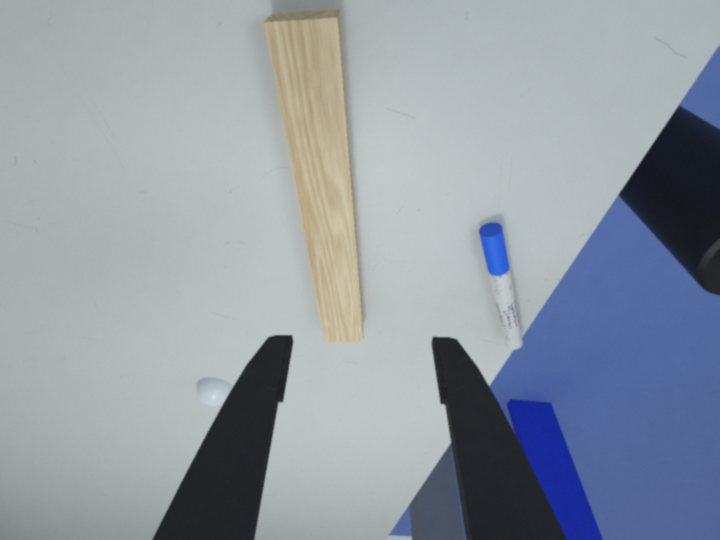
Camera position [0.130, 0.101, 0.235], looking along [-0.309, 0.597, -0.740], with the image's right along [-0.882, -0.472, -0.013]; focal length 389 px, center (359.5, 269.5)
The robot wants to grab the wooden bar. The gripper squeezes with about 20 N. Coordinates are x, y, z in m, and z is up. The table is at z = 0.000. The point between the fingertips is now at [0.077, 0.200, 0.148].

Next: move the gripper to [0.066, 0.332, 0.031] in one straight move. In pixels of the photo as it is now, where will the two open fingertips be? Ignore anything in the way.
[264, 314] and [327, 315]

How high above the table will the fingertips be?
0.031 m

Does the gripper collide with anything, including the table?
No

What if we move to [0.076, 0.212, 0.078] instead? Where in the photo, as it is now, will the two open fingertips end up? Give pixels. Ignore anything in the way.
[305, 241] and [403, 242]

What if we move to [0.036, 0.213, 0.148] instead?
[374, 384] and [496, 386]

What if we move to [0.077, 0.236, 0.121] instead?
[272, 334] and [379, 335]

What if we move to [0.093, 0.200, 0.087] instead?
[278, 222] and [386, 223]
